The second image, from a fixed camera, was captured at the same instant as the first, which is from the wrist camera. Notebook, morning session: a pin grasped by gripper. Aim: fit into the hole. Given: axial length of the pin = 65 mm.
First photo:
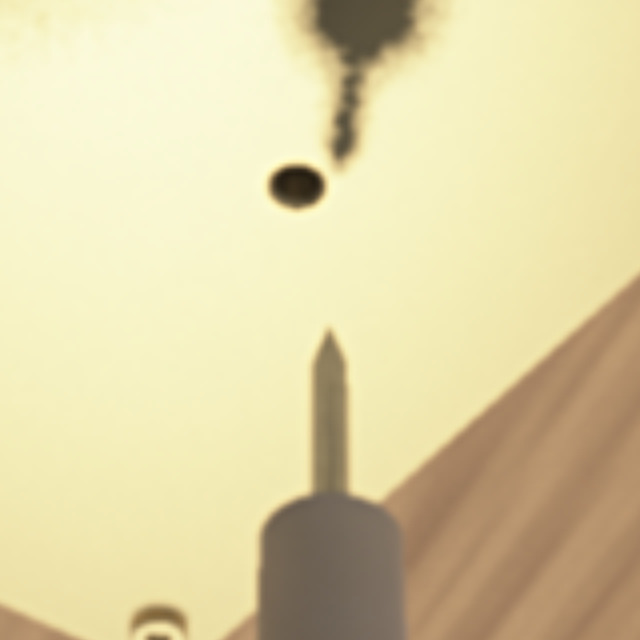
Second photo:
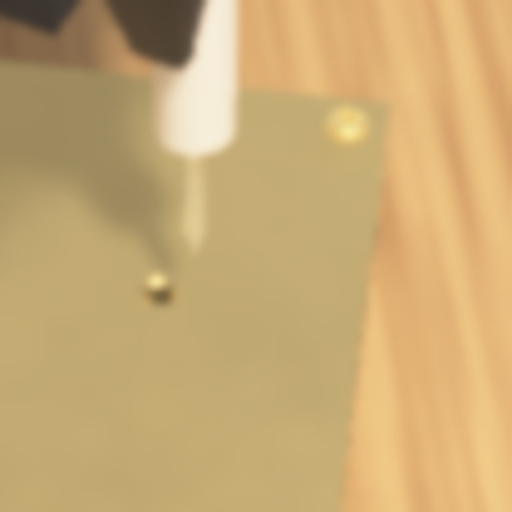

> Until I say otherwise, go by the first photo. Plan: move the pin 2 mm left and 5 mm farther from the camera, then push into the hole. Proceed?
Not yet. That move goes the wrong way. Shift the pin 2 mm left and 5 mm closer to the camera. Then slide it straight in.
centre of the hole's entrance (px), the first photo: [297, 186]
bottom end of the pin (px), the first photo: [329, 327]
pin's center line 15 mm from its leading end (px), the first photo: [330, 471]
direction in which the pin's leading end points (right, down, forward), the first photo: [-0.07, -0.75, 0.66]
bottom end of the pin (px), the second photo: [194, 253]
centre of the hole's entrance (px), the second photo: [159, 292]
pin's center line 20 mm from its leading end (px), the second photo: [194, 137]
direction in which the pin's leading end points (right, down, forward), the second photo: [0.03, 0.65, 0.76]
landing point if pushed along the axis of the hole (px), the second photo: [192, 309]
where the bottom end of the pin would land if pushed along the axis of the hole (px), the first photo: [326, 234]
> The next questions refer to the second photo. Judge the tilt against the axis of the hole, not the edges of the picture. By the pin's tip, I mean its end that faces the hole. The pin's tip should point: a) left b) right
a
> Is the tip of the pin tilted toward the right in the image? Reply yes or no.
yes
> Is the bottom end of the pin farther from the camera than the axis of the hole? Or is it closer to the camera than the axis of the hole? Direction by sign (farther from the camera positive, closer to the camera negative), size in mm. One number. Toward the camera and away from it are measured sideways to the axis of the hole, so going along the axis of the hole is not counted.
-3
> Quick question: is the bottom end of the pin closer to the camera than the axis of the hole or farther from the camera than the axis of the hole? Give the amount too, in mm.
3 mm closer
